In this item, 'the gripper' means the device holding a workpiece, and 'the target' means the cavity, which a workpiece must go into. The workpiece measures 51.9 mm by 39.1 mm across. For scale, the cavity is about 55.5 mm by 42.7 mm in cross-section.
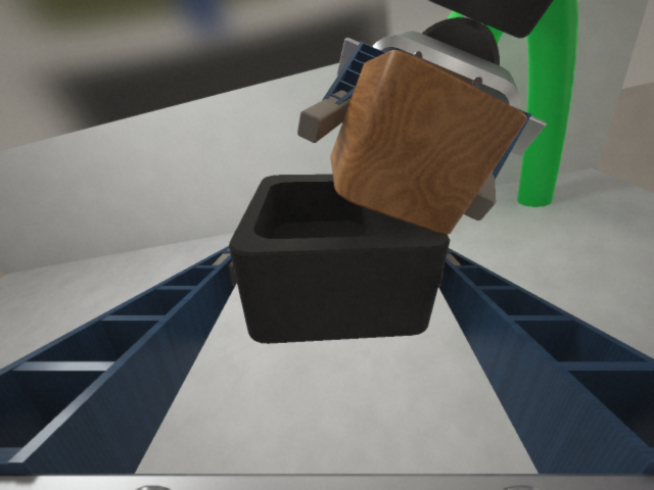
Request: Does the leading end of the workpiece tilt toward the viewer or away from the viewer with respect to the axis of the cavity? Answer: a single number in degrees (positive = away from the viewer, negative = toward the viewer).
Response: -2.0
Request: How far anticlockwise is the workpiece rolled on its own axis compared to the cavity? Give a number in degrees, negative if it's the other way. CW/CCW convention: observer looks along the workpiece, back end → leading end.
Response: -1.5
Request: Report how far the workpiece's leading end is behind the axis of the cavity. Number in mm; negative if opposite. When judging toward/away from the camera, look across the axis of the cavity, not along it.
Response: -2.4
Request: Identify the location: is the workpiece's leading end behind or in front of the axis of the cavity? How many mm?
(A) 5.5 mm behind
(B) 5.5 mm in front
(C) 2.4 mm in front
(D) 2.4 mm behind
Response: C
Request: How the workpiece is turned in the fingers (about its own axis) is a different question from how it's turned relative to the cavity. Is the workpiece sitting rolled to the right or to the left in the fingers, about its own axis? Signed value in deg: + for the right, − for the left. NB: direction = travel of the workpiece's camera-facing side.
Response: 21.3
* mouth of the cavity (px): (319, 203)
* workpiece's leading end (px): (381, 189)
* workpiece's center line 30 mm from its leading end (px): (423, 102)
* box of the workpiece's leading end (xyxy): [330, 155, 453, 238]
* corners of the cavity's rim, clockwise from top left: (272, 182), (362, 180), (390, 235), (248, 239)
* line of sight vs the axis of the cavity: 68.4 degrees
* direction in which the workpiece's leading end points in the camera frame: [-0.36, 0.81, 0.47]
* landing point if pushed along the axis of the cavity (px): (379, 207)
